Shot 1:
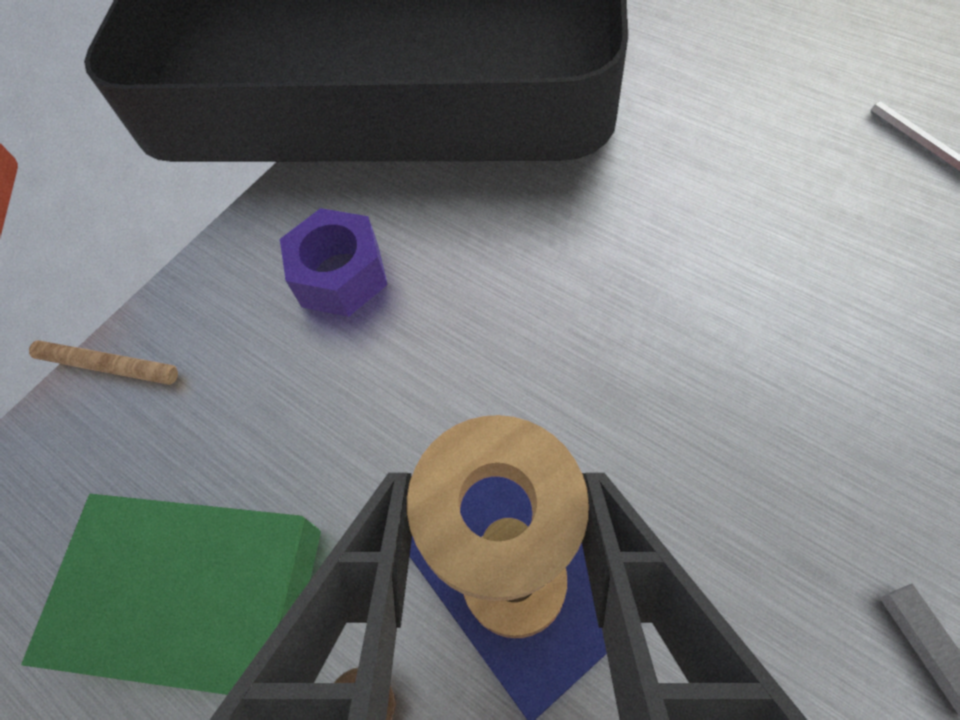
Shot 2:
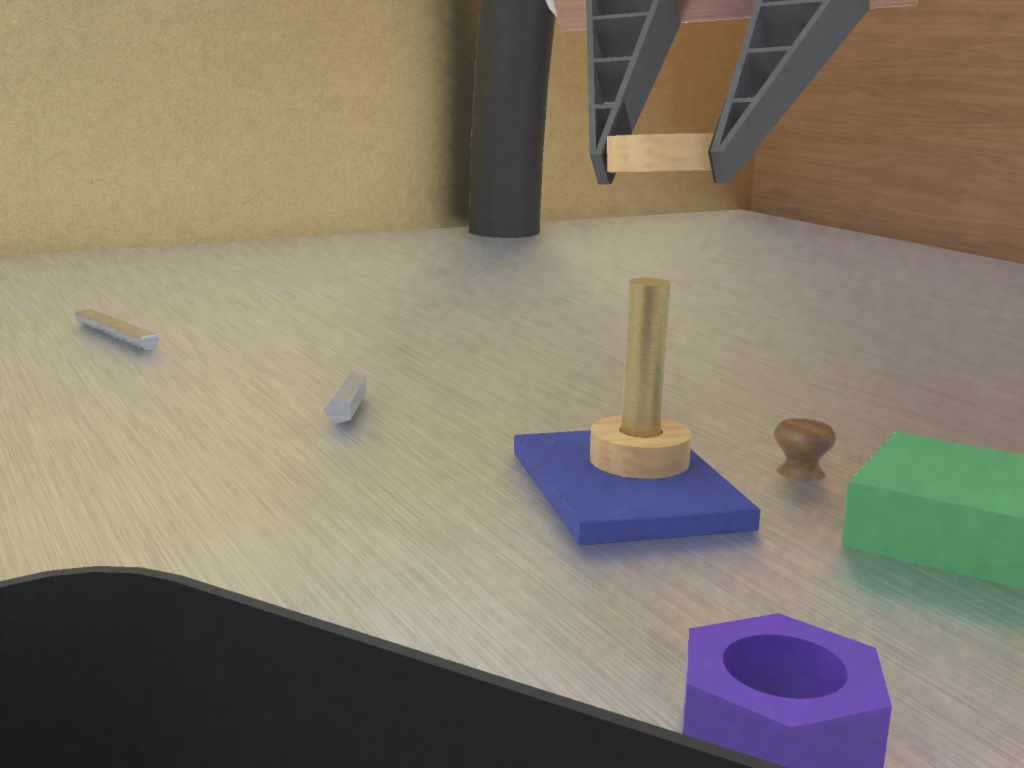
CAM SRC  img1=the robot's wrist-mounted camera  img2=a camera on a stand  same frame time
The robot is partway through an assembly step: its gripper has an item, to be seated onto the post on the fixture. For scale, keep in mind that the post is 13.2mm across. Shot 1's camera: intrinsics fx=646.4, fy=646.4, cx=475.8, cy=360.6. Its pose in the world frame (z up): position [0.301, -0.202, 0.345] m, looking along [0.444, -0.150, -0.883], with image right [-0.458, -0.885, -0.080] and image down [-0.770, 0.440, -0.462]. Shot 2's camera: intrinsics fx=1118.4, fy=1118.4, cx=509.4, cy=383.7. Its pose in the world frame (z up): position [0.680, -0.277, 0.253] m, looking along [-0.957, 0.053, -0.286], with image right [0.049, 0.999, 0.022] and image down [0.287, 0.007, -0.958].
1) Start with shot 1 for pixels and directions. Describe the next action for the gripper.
Swing the item's top 5° left and 4° up in the image, pivoting on its leading end. Shift the item 1 mm right and 1 mm up in the image. Then slide it straight on.
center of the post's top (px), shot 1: (508, 544)
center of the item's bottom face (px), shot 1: (496, 512)
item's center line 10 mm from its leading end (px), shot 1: (497, 501)
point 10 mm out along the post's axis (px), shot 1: (506, 535)
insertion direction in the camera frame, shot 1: [0.08, 0.46, 0.88]
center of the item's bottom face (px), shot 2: (660, 171)
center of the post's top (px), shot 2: (649, 281)
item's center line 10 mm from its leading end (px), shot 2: (661, 137)
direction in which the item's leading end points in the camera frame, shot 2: [0.02, 0.98, 0.19]
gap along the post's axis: 35 mm
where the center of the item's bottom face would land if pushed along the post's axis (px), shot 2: (654, 281)
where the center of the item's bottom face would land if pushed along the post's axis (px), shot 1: (503, 548)
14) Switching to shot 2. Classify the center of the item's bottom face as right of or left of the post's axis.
right
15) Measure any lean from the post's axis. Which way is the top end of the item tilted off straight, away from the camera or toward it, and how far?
Away from the camera, 5 degrees
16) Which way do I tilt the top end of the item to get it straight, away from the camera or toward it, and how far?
Toward the camera, 5 degrees
